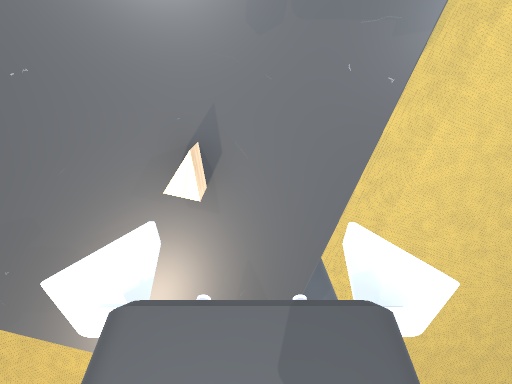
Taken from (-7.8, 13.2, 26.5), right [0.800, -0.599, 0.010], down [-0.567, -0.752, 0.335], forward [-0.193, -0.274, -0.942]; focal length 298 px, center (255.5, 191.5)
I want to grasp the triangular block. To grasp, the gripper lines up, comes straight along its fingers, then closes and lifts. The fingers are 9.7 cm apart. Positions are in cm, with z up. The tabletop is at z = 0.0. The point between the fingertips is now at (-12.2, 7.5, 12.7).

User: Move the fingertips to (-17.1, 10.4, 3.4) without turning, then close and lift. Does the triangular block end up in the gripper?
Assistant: Yes

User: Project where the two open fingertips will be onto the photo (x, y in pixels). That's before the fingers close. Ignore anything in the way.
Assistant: (123, 187) and (243, 187)

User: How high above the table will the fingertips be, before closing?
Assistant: 3.4 cm

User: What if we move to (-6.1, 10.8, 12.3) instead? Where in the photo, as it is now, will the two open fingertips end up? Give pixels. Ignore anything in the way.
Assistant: (210, 106) and (419, 107)

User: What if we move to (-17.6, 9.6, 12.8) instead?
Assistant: (54, 261) and (238, 261)

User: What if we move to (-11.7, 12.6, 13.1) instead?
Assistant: (86, 150) and (299, 151)
